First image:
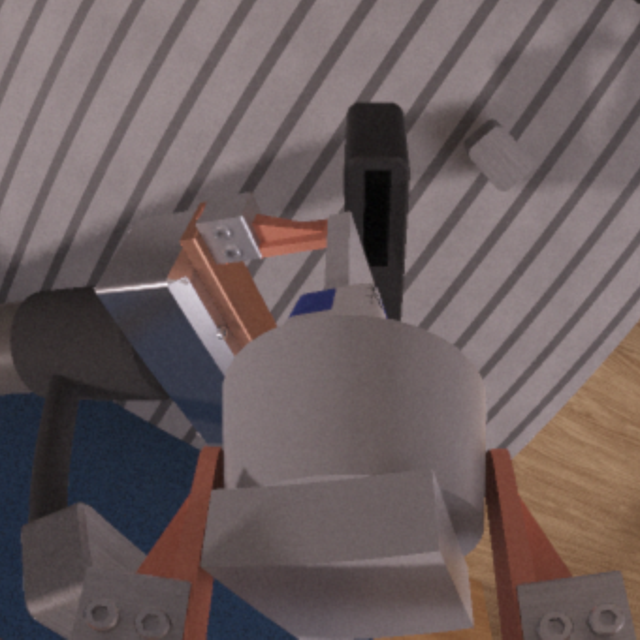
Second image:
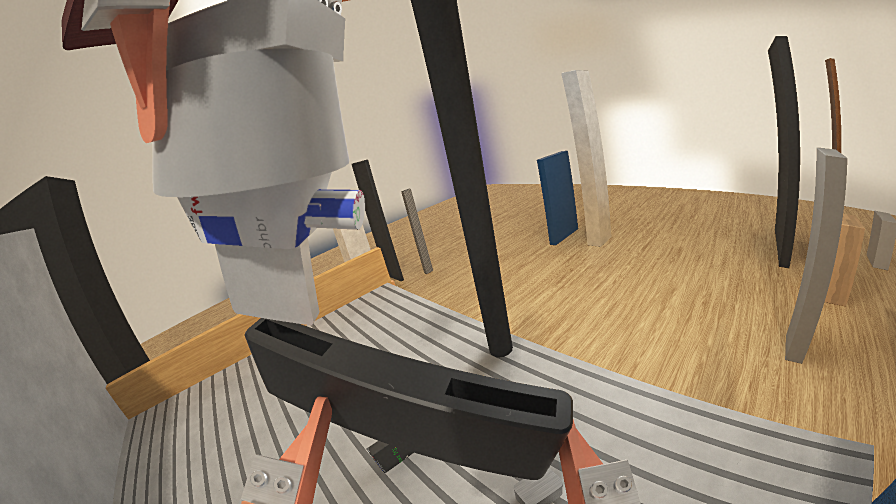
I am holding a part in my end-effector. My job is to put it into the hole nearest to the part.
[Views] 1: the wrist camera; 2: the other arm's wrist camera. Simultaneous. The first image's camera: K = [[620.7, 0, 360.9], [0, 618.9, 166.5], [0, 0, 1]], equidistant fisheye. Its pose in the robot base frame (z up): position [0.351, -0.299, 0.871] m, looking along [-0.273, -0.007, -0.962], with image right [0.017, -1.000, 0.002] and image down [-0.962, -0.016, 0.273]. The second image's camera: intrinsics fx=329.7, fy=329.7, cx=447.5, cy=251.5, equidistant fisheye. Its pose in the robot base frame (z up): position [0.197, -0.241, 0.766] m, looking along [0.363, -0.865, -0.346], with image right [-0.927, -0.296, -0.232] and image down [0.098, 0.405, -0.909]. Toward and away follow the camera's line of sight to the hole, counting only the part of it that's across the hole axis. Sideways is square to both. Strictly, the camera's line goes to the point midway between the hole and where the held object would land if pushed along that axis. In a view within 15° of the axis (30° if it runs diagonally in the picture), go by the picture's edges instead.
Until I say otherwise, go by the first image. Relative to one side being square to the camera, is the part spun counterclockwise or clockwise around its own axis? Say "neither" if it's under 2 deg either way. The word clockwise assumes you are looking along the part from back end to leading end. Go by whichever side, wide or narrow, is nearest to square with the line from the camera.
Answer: Counterclockwise
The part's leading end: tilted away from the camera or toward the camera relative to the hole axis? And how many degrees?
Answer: 0 deg
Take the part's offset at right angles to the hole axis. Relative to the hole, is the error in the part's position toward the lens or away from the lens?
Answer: Away from the lens
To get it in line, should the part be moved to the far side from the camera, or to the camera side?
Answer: To the camera side, 1 mm.
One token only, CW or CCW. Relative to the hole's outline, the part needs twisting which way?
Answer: CW
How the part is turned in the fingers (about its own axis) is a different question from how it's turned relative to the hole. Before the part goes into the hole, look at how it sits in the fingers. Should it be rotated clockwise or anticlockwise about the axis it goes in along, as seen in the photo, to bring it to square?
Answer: It should be rotated clockwise.
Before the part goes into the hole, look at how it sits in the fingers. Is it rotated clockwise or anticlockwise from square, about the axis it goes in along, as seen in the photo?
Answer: It's rotated anticlockwise from square.
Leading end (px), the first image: (355, 258)
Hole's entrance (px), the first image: (376, 221)
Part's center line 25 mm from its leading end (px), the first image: (355, 330)
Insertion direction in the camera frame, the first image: [0.00, -0.54, 0.84]
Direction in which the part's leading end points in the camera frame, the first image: [-0.01, -0.54, 0.84]
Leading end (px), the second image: (274, 314)
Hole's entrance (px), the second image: (291, 336)
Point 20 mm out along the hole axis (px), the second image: (278, 289)
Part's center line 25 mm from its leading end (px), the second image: (258, 244)
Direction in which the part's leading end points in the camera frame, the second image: [-0.05, 0.90, 0.43]
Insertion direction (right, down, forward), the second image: [-0.05, 0.90, 0.44]
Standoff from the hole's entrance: 14 mm
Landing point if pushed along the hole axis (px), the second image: (284, 346)
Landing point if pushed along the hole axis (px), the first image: (355, 224)
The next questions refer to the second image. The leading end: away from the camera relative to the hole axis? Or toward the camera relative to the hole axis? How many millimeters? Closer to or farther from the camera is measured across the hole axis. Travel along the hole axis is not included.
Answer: 5 mm toward
